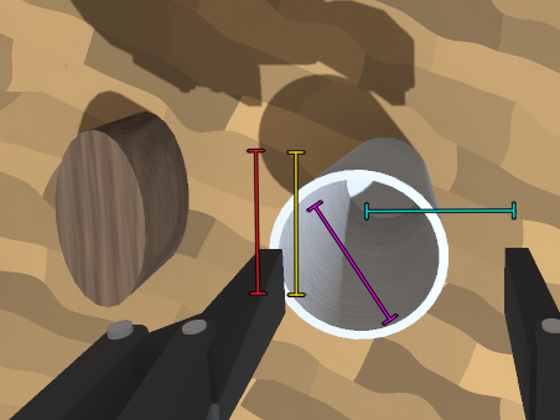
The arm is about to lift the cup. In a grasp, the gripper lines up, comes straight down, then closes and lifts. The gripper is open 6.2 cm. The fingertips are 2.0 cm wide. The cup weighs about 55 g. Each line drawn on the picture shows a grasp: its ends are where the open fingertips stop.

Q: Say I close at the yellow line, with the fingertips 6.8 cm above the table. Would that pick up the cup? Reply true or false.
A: false
